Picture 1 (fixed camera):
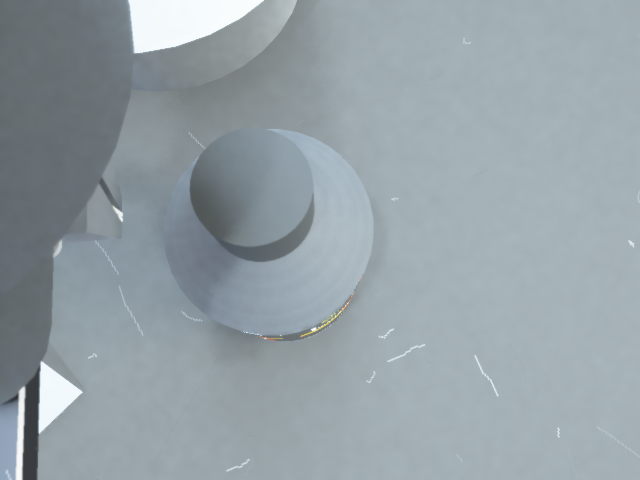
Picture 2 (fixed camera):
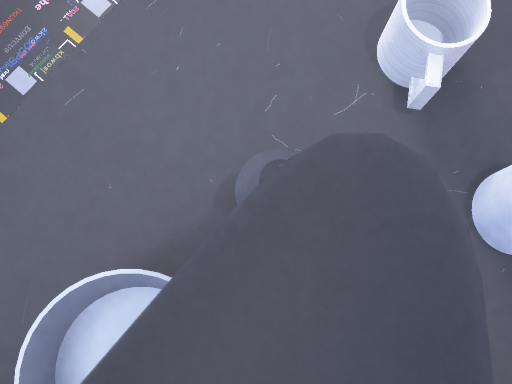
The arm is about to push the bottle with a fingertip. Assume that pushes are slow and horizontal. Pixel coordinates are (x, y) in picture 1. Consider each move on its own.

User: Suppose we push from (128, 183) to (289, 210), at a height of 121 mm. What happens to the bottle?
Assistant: It starts to tip over.

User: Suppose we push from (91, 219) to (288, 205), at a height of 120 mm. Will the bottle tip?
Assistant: Yes
